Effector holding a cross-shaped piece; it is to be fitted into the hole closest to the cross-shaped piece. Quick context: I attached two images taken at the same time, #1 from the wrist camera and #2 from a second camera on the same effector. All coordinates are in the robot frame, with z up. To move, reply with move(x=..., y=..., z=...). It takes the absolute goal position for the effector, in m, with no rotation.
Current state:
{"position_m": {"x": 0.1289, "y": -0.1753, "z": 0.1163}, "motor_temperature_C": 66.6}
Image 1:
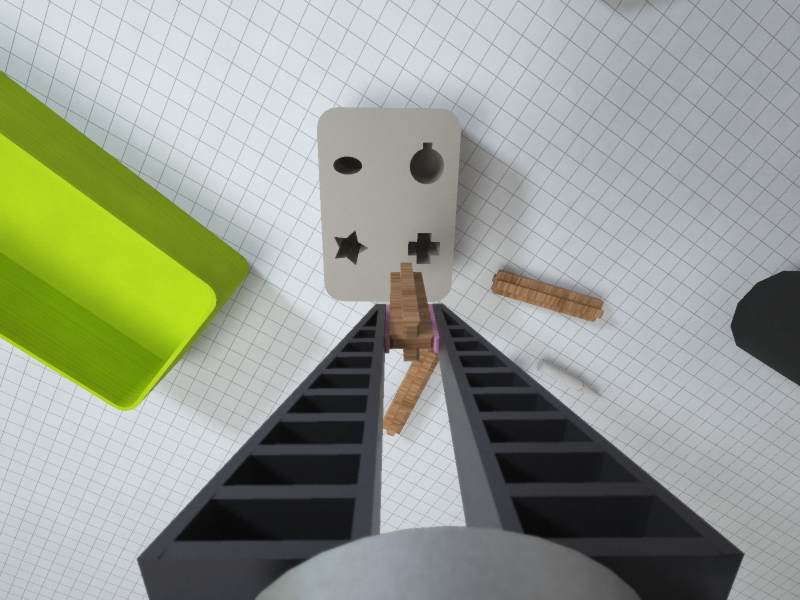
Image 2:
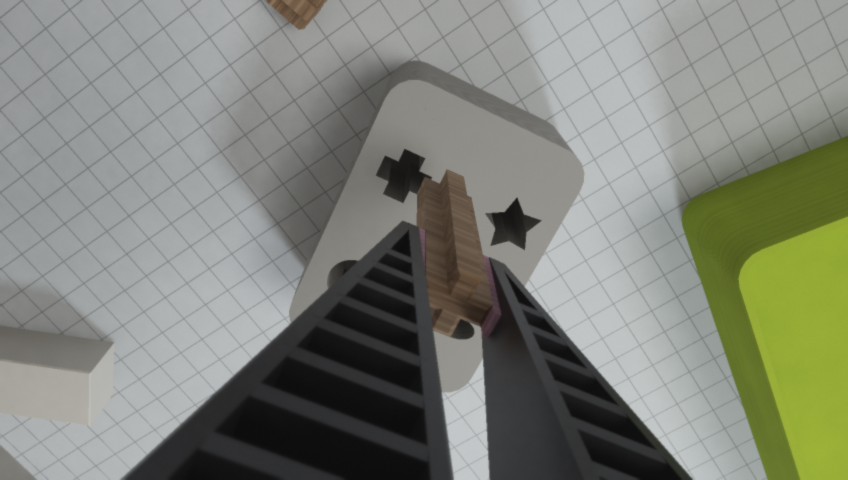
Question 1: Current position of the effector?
{"x": 0.1289, "y": -0.1753, "z": 0.1163}
